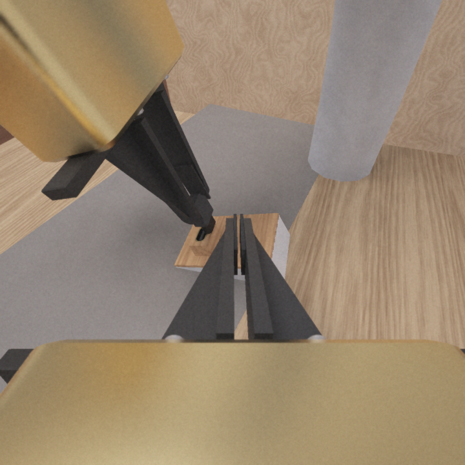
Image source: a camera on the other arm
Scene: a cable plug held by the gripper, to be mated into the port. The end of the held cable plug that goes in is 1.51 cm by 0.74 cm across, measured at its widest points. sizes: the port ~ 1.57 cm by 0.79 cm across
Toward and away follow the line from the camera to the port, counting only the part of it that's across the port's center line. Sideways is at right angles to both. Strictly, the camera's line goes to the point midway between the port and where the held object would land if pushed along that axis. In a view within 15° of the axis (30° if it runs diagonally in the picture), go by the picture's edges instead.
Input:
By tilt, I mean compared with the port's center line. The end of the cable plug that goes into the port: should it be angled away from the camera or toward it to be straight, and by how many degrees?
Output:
Toward the camera, 4°
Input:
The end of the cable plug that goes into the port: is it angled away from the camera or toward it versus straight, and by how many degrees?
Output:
Away from the camera, 4°
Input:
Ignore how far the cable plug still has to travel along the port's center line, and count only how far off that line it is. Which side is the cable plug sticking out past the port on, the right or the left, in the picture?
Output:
right
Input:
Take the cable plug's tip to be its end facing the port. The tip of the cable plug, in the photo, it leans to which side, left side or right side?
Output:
right
